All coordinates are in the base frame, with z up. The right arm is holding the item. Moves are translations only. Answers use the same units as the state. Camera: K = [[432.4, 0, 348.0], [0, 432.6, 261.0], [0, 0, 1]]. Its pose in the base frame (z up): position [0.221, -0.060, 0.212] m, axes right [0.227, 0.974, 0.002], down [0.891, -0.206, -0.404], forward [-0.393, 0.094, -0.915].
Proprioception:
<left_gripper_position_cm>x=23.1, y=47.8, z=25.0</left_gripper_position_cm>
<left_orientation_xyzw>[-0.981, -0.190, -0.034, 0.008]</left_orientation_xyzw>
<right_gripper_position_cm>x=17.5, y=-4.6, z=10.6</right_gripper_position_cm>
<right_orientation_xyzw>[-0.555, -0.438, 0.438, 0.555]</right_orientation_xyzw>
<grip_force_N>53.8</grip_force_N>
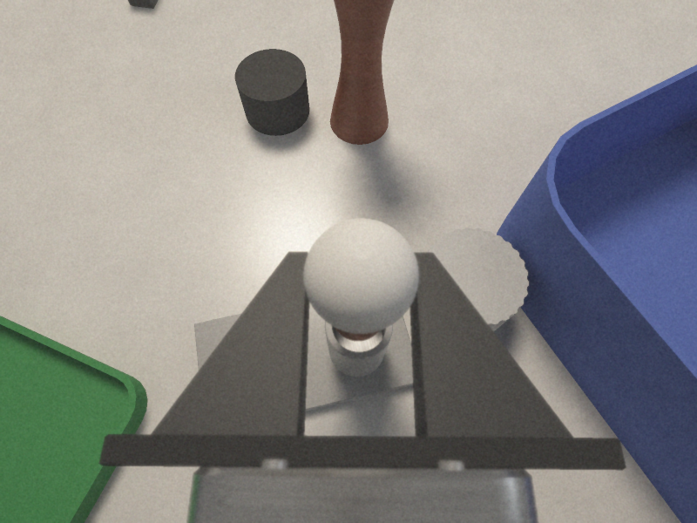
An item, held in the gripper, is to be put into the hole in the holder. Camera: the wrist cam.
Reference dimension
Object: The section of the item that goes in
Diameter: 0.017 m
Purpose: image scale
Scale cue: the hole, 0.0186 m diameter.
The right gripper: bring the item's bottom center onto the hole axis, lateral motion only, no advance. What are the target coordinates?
x=17.5, y=-4.5, z=10.6
